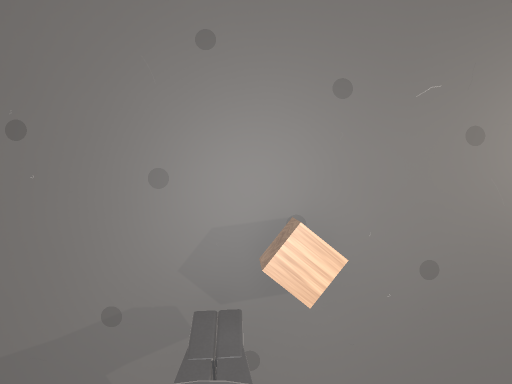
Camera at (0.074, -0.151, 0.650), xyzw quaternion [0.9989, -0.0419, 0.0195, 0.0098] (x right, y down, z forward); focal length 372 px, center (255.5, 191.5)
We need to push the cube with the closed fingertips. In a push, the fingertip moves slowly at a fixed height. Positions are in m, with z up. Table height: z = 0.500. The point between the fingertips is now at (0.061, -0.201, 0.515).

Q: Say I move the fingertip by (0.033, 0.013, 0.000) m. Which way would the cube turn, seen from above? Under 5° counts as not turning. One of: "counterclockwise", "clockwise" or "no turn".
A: counterclockwise
